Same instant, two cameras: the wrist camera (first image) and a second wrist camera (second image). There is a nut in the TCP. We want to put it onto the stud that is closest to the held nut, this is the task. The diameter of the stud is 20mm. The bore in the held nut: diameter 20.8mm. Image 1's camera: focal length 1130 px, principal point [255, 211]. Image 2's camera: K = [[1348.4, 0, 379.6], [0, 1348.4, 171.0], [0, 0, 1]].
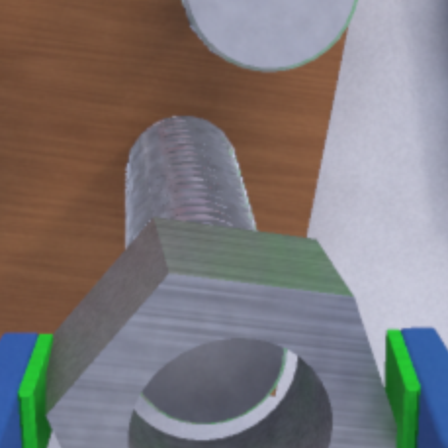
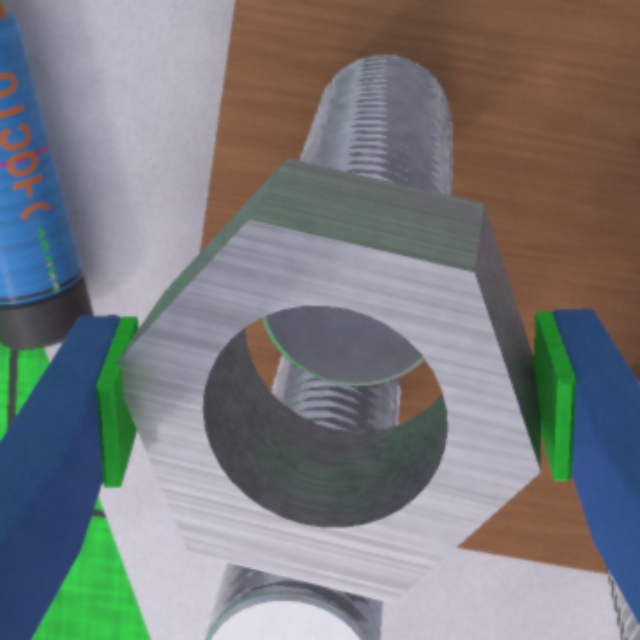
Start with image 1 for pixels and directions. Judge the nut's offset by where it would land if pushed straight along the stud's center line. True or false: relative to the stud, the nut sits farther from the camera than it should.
False

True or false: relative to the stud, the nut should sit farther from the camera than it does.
True

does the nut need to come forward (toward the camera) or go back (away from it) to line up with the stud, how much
back, 1.9 mm

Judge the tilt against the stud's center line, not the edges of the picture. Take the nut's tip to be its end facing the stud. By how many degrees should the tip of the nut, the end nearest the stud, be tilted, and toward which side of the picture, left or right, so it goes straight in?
4° to the right

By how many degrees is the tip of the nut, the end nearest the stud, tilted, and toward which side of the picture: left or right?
4° to the left
